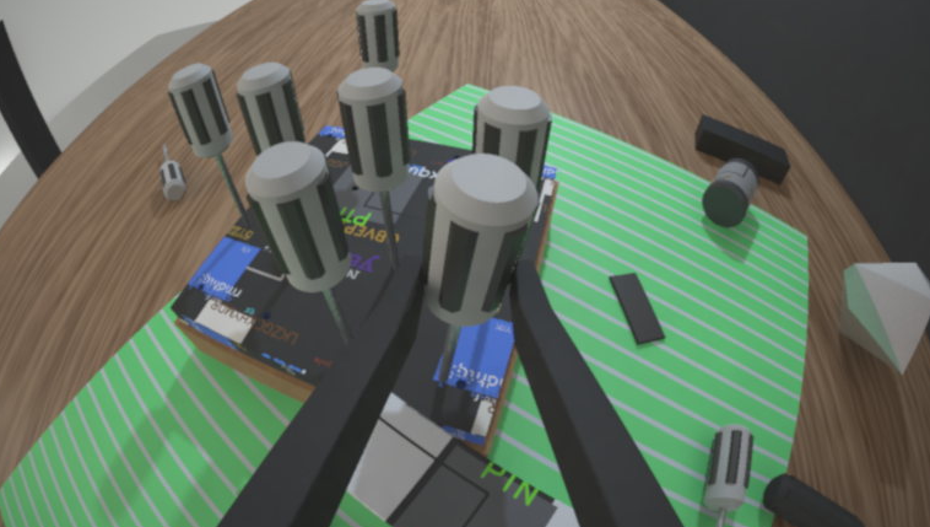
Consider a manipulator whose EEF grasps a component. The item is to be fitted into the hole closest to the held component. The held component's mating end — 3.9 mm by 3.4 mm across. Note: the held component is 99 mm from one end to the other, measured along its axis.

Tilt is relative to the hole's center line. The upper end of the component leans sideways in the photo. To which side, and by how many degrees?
Right, 6°

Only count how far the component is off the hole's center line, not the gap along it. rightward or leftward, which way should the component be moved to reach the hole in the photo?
rightward

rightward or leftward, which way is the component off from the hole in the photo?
leftward

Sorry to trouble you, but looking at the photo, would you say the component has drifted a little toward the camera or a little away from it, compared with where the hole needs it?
away

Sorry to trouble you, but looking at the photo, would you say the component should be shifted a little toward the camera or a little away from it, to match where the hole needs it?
toward
